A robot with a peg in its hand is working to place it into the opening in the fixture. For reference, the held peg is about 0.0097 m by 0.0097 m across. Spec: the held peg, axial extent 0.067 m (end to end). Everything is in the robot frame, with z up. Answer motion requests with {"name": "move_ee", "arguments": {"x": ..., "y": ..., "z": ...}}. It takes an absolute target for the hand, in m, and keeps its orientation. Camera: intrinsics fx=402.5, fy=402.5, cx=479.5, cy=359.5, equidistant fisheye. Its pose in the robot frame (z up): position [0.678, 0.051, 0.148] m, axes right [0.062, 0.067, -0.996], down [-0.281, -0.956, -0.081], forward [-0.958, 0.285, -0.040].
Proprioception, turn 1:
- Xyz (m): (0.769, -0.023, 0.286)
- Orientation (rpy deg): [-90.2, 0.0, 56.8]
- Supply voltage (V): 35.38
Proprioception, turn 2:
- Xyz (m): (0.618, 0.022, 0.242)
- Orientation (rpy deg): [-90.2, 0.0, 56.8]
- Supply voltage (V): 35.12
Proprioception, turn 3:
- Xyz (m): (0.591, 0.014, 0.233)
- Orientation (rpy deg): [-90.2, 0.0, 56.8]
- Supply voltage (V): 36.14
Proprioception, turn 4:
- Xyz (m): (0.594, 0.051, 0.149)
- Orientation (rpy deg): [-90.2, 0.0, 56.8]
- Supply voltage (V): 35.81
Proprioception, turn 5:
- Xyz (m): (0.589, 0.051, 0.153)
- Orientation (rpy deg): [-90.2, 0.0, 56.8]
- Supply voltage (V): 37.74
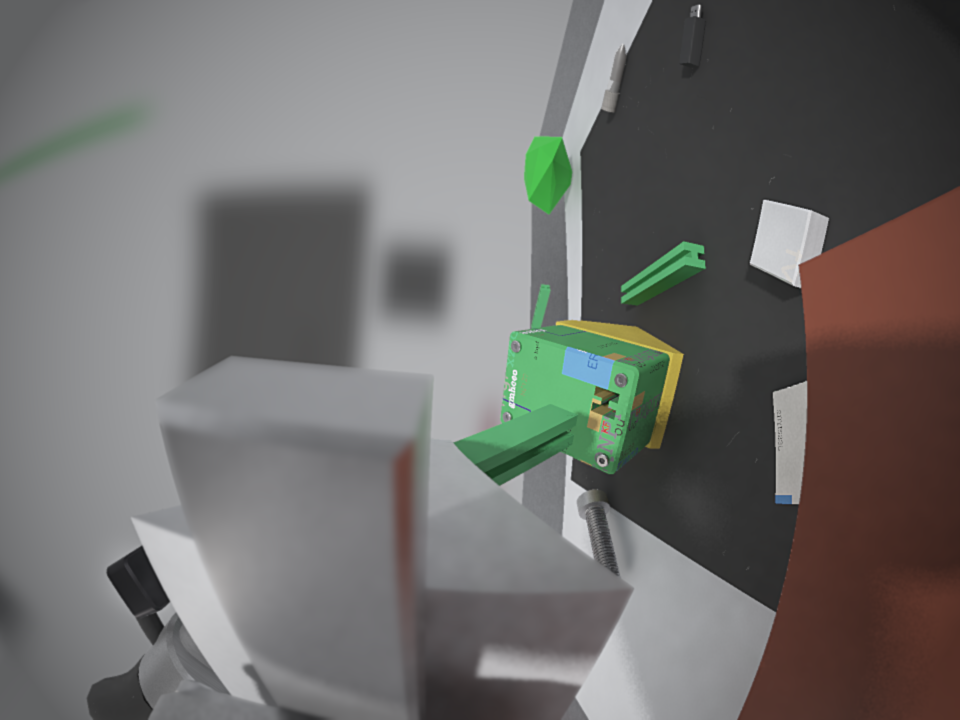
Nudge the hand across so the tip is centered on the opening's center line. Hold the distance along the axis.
{"name": "move_ee", "arguments": {"x": 0.587, "y": 0.050, "z": 0.154}}
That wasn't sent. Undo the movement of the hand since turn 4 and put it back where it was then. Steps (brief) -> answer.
Now at (0.589, 0.051, 0.153)
Move by (0.005, 0.000, -0.004)
x: 0.589 + 0.005 = 0.594
y: 0.051 + 0.000 = 0.051
z: 0.153 - 0.004 = 0.149
Answer: {"name": "move_ee", "arguments": {"x": 0.594, "y": 0.051, "z": 0.149}}
